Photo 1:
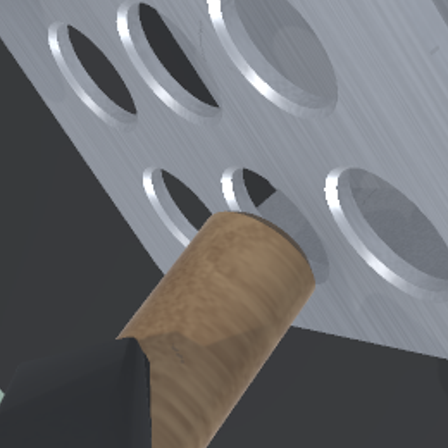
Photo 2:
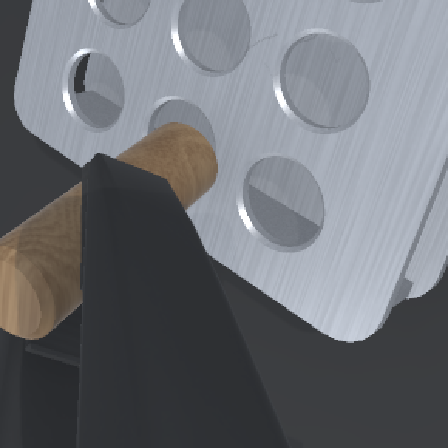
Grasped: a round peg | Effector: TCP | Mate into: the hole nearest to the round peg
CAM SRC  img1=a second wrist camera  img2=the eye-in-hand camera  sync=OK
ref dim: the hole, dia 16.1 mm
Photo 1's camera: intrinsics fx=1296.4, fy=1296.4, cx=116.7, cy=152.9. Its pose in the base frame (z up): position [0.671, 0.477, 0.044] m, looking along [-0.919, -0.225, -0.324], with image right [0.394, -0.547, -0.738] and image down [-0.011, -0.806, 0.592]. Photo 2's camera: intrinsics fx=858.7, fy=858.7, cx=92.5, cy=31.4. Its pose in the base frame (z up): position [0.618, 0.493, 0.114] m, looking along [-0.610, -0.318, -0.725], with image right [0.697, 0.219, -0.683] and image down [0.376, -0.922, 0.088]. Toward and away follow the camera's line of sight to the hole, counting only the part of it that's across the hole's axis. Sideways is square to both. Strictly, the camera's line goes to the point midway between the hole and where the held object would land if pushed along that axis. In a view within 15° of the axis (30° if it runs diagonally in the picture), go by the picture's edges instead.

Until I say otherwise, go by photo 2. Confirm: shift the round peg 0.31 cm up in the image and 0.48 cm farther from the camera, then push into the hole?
No. Swing the round peg's tail end 12.6 degrees up in the image and 2.4 degrees farther from the camera, pivoting on its leading end. Then make that move, and guide it straight in.
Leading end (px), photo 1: (266, 247)
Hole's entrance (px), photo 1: (274, 226)
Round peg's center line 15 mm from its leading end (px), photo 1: (193, 346)
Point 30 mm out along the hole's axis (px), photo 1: (86, 389)
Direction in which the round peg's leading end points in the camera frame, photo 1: [0.58, -0.69, 0.44]
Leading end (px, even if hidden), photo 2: (185, 156)
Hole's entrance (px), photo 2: (177, 141)
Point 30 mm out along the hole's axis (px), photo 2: (67, 174)
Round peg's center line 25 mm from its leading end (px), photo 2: (109, 216)
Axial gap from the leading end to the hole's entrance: 0.48 cm
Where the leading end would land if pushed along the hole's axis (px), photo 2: (201, 151)
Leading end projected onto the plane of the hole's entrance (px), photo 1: (295, 222)

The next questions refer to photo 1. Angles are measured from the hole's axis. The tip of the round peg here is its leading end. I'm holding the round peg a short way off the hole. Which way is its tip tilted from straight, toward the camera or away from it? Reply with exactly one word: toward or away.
away

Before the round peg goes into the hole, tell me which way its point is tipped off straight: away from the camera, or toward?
Away
